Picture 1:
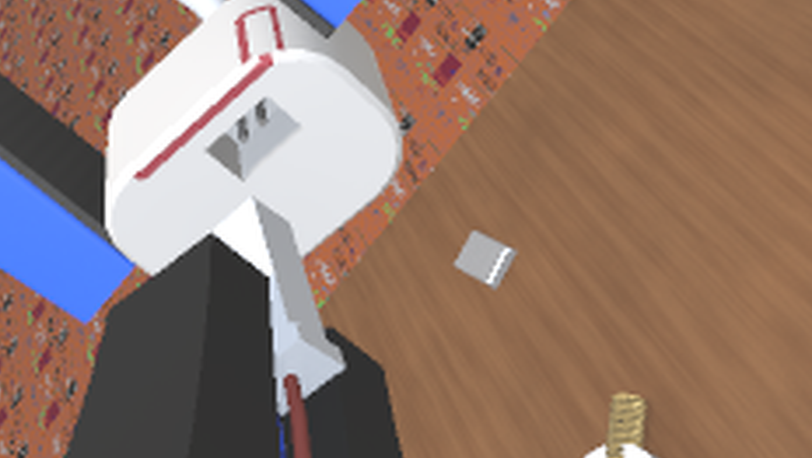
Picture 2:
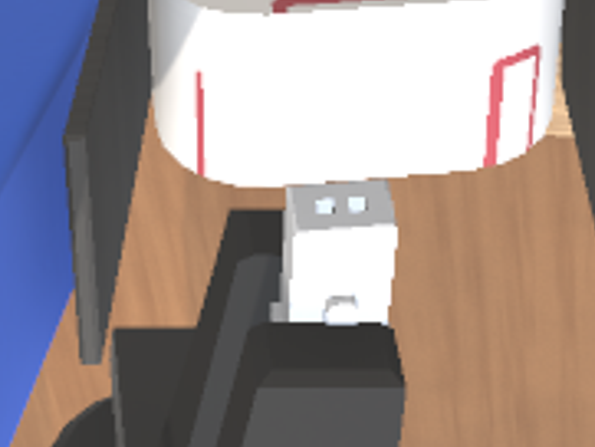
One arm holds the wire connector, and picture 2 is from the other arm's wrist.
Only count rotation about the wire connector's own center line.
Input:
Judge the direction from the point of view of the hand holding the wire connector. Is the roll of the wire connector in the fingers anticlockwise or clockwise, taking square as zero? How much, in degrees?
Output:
0°
